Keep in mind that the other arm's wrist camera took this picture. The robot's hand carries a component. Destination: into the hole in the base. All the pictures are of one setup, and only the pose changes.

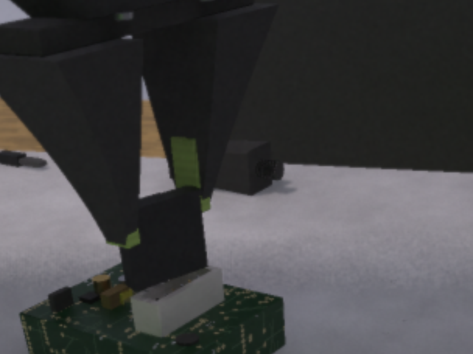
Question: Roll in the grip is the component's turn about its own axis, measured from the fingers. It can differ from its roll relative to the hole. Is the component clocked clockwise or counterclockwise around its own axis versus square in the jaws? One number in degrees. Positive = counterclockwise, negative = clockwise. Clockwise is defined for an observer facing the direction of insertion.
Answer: -17
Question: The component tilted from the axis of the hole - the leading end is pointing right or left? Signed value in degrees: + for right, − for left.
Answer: +1
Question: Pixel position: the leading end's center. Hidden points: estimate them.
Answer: (167, 276)
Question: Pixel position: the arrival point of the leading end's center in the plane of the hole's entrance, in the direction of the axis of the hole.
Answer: (168, 283)

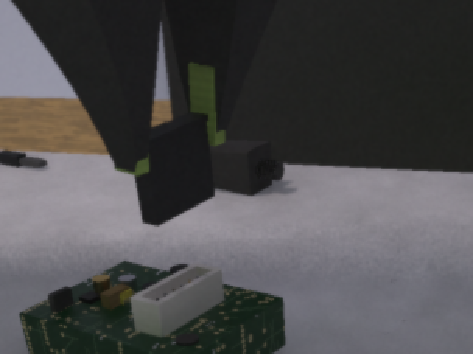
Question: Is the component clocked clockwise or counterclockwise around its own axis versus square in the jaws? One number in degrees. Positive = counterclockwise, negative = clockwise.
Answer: 0
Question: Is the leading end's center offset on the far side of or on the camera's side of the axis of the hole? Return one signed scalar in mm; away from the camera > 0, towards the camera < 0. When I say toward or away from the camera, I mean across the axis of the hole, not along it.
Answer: +7.5
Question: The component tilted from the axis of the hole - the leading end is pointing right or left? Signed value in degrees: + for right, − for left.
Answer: +1
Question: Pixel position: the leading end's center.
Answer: (179, 209)
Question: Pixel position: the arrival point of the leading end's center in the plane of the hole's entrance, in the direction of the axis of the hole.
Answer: (187, 273)

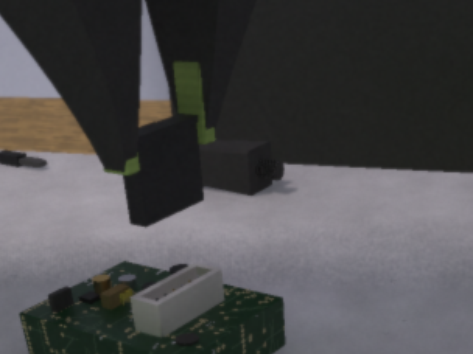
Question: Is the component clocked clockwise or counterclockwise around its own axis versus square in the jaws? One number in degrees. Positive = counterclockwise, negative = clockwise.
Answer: 0
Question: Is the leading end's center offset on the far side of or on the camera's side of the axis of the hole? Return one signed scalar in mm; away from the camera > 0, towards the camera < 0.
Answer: 0.0
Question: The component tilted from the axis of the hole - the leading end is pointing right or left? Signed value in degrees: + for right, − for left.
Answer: 0
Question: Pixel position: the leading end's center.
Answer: (168, 212)
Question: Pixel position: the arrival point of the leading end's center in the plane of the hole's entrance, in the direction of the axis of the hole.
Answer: (177, 282)

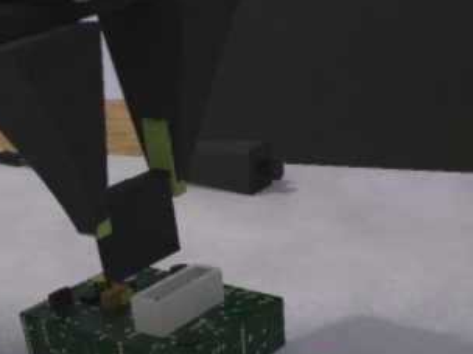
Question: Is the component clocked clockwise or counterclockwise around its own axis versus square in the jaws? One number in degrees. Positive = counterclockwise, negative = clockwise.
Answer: -4
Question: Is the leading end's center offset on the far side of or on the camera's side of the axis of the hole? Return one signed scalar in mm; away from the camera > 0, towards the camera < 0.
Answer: -2.7
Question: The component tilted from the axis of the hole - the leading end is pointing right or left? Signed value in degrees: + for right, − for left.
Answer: +2
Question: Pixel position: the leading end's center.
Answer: (143, 264)
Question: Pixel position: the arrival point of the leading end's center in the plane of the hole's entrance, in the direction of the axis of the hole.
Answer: (147, 289)

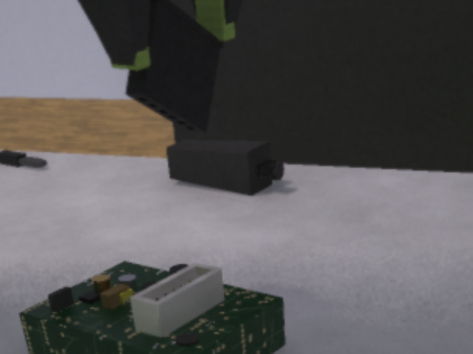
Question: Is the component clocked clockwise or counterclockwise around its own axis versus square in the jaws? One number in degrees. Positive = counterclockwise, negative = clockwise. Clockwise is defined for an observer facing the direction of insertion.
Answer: +2
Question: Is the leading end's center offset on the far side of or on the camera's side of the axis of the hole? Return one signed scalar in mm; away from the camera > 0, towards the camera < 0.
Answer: -10.4
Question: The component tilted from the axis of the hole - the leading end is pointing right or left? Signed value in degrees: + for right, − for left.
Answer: -17
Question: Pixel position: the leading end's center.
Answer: (167, 114)
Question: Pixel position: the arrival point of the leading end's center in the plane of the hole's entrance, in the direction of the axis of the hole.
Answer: (188, 294)

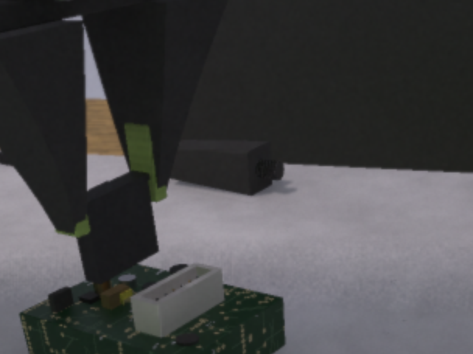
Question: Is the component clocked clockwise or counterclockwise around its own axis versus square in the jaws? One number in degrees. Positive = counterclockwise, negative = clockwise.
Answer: 0
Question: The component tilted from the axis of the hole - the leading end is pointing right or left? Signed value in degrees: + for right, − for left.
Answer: +1
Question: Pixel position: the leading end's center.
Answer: (123, 266)
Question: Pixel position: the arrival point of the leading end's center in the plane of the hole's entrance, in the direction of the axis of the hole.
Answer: (127, 288)

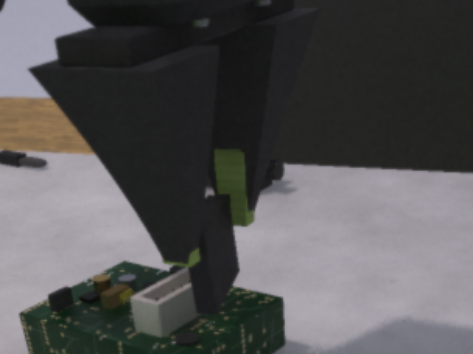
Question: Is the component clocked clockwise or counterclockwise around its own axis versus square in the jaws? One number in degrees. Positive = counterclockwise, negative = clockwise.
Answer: +13
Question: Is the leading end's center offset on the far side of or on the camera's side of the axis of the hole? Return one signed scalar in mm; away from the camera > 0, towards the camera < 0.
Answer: -14.6
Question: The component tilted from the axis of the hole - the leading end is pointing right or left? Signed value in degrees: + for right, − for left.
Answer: +4
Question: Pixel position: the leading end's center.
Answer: (219, 292)
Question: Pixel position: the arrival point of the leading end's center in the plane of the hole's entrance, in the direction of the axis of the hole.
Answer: (219, 296)

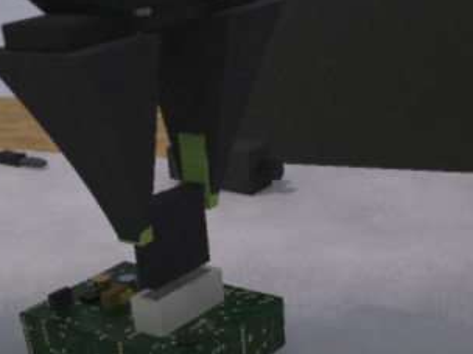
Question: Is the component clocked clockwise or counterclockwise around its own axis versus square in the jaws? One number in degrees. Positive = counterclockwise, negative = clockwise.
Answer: -3
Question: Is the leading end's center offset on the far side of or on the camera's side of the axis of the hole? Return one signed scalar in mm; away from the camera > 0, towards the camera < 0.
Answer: 0.0
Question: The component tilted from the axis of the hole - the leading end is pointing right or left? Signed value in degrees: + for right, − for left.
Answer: 0
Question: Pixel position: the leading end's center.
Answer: (176, 274)
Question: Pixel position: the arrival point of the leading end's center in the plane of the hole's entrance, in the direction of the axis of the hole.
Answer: (177, 282)
